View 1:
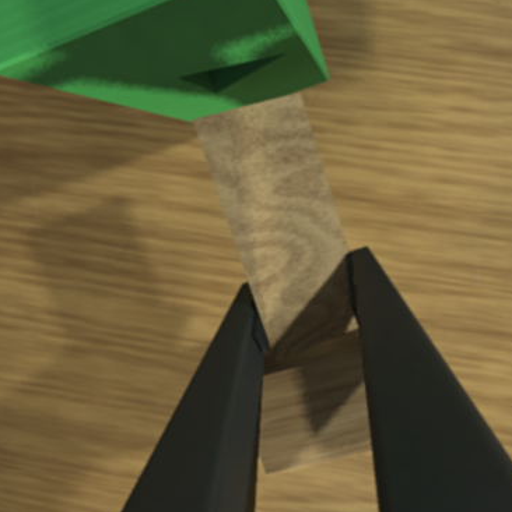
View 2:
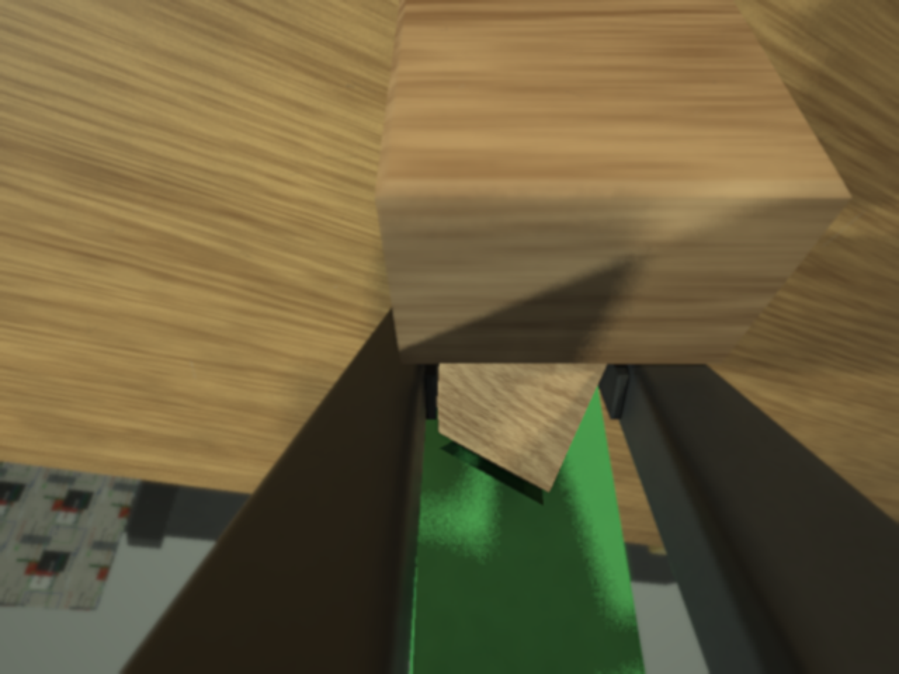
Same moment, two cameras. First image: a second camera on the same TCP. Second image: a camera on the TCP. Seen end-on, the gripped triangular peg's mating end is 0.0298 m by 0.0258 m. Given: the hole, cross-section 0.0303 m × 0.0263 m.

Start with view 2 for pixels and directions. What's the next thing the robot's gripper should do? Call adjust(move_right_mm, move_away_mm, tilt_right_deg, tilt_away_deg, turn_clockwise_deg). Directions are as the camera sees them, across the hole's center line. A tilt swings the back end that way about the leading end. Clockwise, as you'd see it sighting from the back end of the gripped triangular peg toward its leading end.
adjust(0.0, 0.1, 0, 0, 0)
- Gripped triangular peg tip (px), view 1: (240, 114)
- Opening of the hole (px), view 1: (227, 75)
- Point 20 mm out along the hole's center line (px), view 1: (251, 149)
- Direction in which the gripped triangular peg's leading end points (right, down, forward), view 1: [-0.30, -0.94, -0.17]
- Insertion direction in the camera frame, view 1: [-0.30, -0.94, -0.17]
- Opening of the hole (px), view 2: (505, 448)
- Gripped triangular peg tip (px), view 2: (508, 432)
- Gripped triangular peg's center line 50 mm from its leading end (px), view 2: (532, 312)
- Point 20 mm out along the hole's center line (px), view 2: (511, 415)
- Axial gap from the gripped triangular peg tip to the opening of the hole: 10.3 mm
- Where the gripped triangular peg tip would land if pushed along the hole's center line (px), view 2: (505, 448)
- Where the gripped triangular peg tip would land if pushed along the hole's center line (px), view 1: (227, 75)
